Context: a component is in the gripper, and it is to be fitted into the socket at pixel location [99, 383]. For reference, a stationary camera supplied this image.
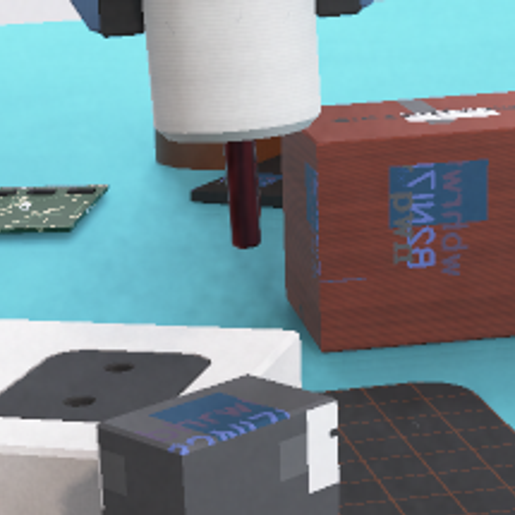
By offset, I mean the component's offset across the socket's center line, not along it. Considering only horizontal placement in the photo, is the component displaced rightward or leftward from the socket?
It's displaced rightward.
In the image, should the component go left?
Yes
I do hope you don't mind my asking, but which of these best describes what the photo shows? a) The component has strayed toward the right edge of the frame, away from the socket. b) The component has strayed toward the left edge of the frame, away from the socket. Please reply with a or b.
a
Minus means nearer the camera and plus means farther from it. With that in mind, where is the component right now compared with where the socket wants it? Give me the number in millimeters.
-21 mm
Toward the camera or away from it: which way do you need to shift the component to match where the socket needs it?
Away
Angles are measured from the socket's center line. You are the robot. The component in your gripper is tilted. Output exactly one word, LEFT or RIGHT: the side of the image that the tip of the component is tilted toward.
RIGHT
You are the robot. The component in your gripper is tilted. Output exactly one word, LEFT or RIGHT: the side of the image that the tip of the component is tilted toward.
RIGHT
